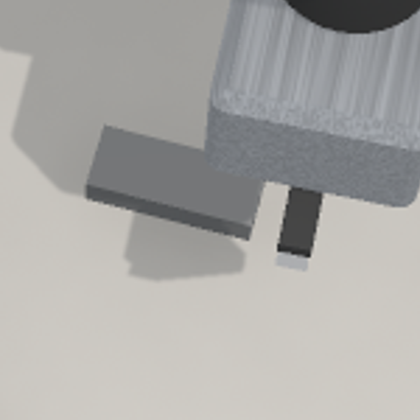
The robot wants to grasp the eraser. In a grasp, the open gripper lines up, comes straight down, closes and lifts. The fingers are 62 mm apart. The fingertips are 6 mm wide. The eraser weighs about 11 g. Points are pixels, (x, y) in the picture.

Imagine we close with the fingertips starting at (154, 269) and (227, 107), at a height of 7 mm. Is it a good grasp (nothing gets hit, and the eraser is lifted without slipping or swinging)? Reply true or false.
true
